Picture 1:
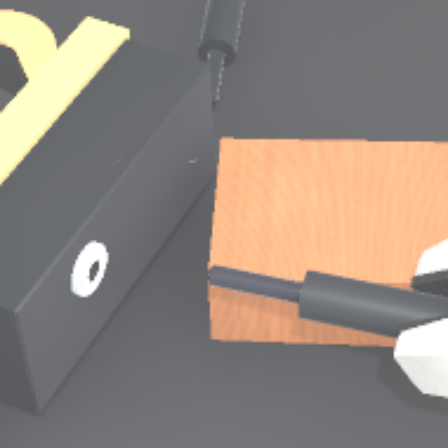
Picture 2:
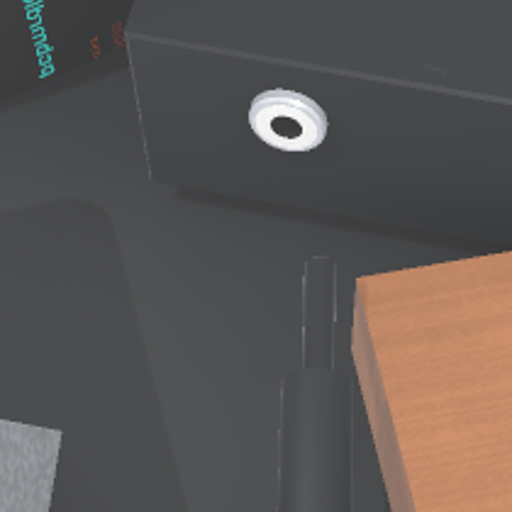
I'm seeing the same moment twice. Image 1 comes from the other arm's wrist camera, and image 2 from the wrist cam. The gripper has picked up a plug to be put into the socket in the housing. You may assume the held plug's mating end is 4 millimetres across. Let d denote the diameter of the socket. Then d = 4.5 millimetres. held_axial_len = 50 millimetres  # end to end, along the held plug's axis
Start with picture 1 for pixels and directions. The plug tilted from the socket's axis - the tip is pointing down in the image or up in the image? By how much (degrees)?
9° down
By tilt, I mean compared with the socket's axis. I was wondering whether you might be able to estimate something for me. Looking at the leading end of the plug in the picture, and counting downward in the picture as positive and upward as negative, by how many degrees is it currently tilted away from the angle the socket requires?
+9°
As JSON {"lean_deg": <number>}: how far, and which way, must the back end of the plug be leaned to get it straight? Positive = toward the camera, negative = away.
{"lean_deg": 7}
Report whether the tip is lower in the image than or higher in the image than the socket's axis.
higher
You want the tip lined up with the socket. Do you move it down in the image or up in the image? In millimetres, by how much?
7.1 mm down
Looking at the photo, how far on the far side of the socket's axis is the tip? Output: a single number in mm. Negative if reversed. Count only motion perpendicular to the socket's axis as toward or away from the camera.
5.2
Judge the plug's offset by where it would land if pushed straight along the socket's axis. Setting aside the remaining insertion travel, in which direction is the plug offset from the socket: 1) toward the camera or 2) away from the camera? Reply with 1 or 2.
2
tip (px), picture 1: (209, 274)
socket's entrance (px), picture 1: (93, 271)
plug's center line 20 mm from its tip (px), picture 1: (314, 296)
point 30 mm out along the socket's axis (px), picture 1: (236, 325)
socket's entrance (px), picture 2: (286, 127)
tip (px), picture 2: (319, 262)
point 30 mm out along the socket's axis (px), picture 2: (236, 314)
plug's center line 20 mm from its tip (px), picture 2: (317, 399)
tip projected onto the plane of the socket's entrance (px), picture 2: (350, 138)
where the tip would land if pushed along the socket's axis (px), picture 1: (117, 239)
